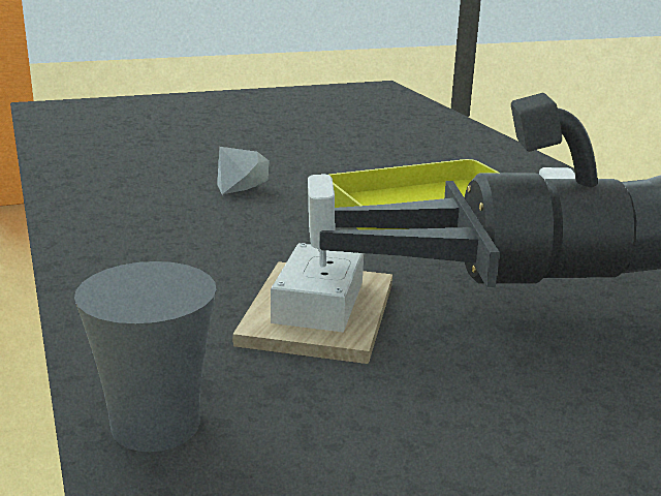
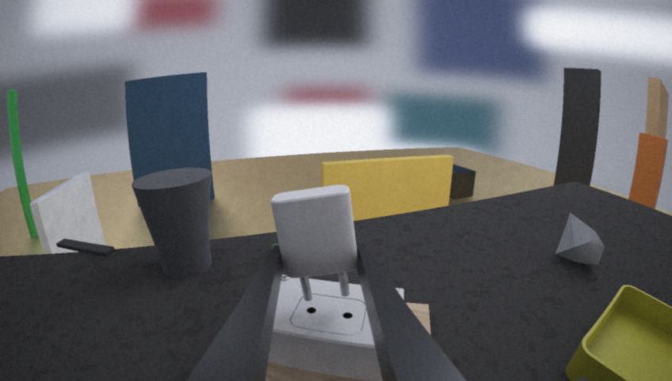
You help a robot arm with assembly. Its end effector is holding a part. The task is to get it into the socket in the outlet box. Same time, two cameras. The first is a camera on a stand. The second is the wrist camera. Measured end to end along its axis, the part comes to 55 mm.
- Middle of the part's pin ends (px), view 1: [322, 258]
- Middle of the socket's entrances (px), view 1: [327, 267]
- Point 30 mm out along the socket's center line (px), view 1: [328, 227]
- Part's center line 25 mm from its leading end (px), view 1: [321, 226]
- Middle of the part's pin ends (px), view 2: [327, 297]
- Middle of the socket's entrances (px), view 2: [329, 313]
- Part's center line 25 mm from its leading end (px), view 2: [319, 254]
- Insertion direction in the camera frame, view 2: [0.00, 0.96, 0.29]
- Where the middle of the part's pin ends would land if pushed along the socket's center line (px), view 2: [327, 308]
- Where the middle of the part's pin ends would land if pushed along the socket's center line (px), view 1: [322, 268]
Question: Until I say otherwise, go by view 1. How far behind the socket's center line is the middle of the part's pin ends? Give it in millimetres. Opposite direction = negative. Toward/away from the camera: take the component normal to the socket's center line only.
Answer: -1.2
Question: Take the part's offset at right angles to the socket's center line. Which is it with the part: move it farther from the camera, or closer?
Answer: Move it farther from the camera, 1.2 mm.
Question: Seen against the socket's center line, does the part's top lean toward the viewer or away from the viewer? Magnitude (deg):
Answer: 8° toward
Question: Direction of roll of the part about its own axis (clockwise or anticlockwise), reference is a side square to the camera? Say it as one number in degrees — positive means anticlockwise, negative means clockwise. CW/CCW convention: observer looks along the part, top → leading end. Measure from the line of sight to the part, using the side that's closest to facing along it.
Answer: 3
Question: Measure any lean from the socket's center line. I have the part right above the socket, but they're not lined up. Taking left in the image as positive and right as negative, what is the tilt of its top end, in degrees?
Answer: 2°
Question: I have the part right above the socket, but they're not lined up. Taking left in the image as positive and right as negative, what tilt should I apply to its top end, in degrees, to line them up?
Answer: -2°
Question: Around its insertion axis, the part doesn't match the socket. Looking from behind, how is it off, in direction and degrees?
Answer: Counter-clockwise by 16°
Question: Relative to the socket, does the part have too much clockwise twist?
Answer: No.
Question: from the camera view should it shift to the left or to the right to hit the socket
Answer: to the right
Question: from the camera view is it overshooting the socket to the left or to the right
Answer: to the left
